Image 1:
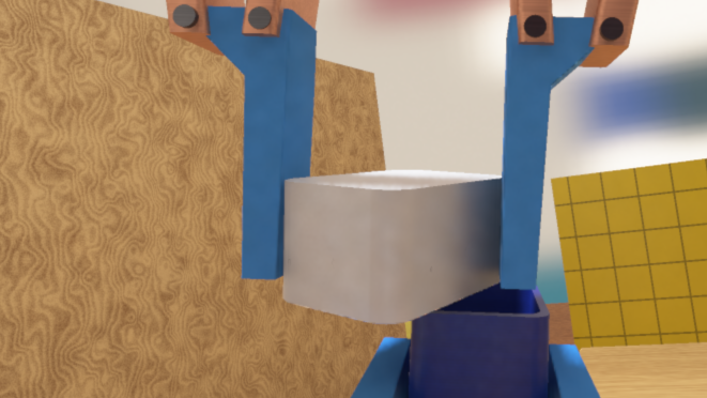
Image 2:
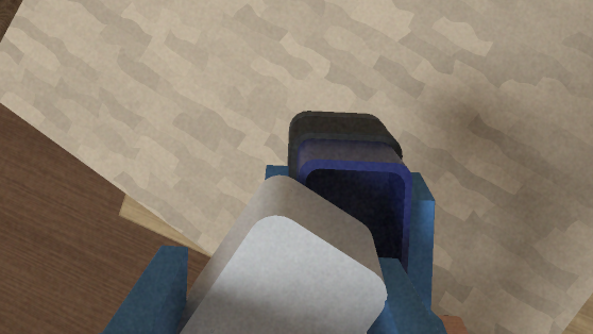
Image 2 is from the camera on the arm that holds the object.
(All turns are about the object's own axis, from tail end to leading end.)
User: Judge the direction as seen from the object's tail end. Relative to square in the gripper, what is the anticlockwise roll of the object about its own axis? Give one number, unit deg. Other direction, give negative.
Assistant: -31
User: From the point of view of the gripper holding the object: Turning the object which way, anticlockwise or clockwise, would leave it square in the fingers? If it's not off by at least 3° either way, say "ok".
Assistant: Anticlockwise
